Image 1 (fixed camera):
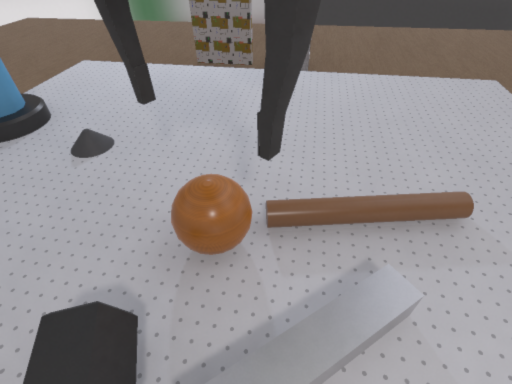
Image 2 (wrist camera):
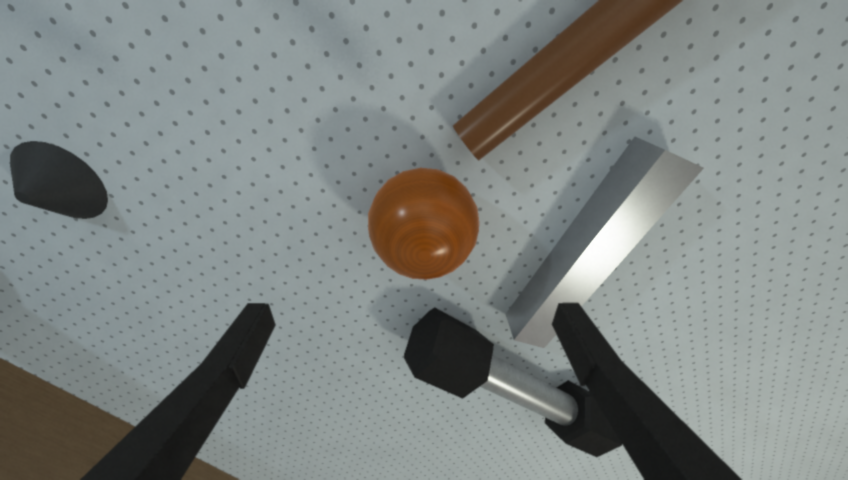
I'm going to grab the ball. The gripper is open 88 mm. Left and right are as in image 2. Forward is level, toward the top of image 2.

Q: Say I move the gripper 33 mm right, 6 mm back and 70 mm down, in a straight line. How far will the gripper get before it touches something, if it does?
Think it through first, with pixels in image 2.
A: Path of the gripper's tip: (415, 313) to (480, 221)
Height above the table: 92 mm to 22 mm
After 58 mm, a finger hits the ball at (373, 240).
Answer: About 58 mm
